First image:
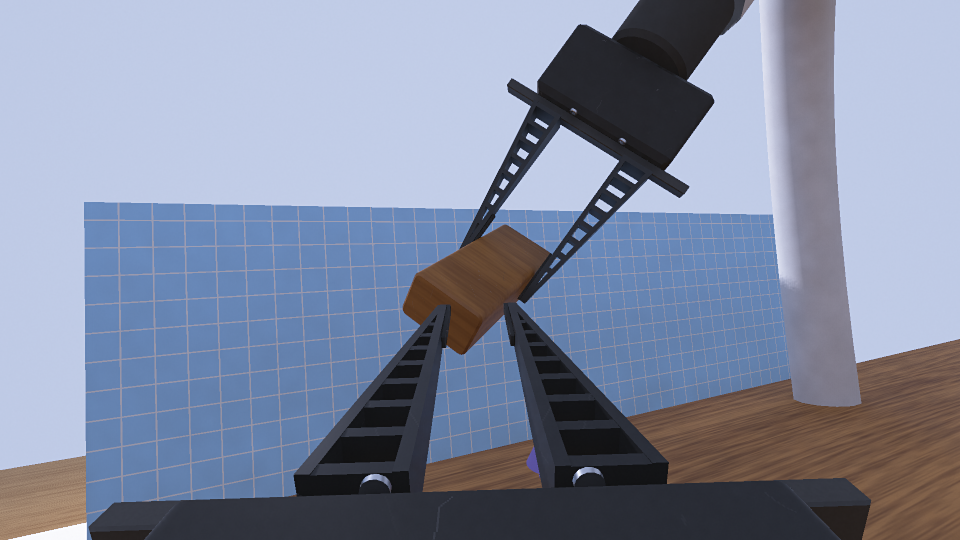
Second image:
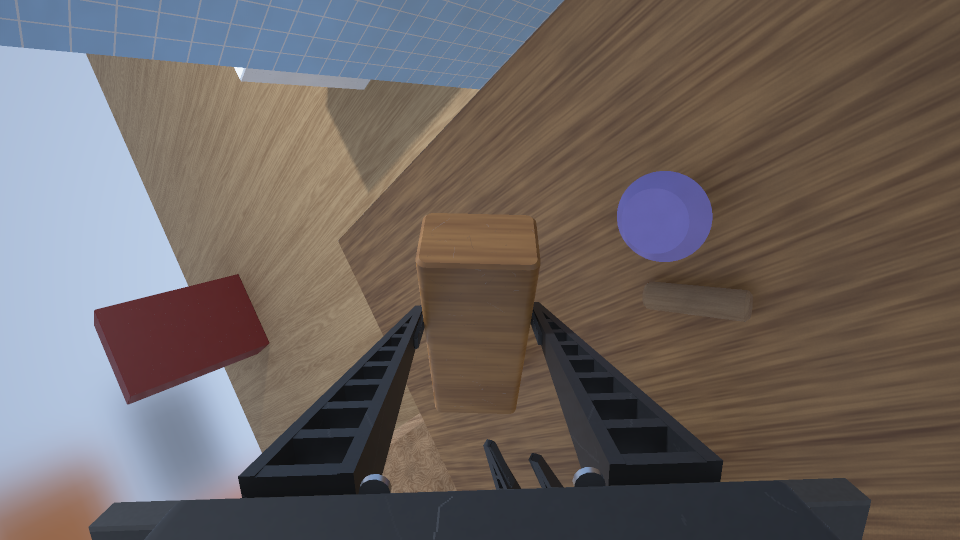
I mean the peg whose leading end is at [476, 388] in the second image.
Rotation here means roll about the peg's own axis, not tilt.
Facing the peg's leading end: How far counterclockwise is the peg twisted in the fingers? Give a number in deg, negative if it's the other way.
+3
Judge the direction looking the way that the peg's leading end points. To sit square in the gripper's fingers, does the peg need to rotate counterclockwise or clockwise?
counterclockwise
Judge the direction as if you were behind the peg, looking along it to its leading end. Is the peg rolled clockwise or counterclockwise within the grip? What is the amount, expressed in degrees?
clockwise, 3°
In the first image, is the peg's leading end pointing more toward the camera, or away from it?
toward
